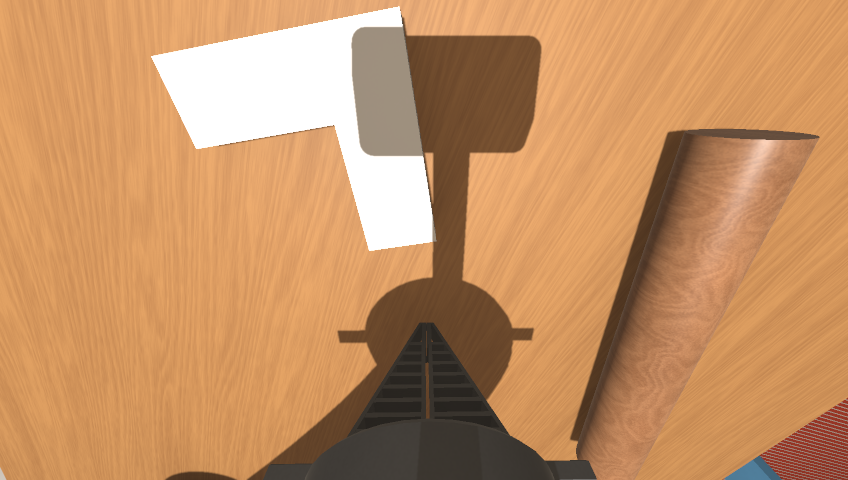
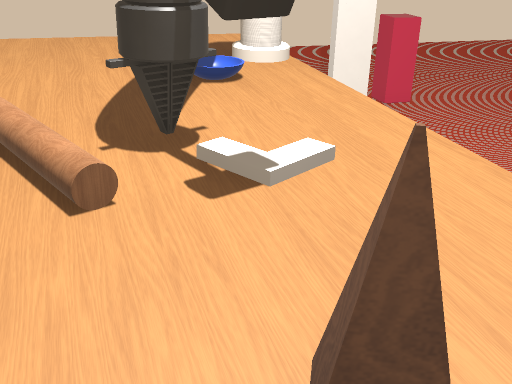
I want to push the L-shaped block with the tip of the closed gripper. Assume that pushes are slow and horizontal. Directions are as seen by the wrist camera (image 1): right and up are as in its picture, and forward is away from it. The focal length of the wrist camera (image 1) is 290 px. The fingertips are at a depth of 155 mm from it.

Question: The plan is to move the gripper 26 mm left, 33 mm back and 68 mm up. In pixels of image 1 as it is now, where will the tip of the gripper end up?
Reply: (365, 193)

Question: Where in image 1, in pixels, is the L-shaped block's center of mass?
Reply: (335, 126)

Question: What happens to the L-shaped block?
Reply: It slides along with almost no turn.

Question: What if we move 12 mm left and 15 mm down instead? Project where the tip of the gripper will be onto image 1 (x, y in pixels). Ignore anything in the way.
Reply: (403, 357)

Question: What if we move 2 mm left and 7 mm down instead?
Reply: (422, 343)
